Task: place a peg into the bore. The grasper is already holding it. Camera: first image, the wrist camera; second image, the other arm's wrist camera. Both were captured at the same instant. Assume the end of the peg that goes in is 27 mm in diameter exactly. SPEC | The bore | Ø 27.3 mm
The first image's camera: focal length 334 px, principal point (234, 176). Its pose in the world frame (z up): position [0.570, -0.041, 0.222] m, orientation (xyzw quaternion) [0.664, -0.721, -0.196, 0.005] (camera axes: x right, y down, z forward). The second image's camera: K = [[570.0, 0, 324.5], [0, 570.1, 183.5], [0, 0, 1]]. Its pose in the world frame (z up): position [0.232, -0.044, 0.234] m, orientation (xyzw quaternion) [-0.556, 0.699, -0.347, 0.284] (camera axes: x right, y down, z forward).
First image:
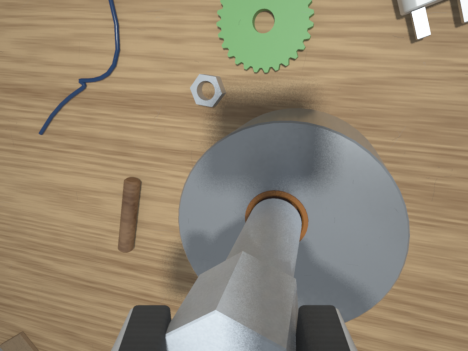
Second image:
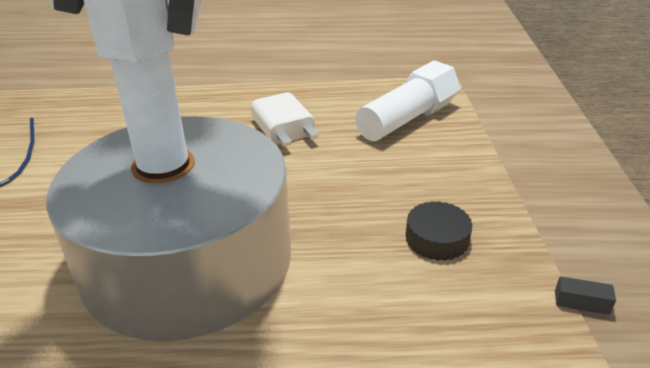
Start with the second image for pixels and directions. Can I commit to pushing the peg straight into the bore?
Yes. It's lined up and straight, so slide it straight in.
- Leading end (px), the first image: (275, 222)
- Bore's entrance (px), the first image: (275, 220)
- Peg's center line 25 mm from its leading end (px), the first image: (267, 246)
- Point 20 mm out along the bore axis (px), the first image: (269, 238)
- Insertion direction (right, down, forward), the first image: [0.25, -0.29, 0.92]
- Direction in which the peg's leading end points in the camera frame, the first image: [0.25, -0.29, 0.92]
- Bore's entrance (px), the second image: (163, 163)
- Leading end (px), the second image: (162, 158)
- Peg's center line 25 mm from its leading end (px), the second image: (153, 118)
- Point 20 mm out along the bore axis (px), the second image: (156, 131)
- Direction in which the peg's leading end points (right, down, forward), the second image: [0.01, 0.80, 0.60]
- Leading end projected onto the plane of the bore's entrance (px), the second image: (163, 163)
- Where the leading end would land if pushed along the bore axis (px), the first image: (275, 220)

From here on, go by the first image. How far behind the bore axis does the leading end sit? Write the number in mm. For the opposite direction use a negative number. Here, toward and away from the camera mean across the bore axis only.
-0.1
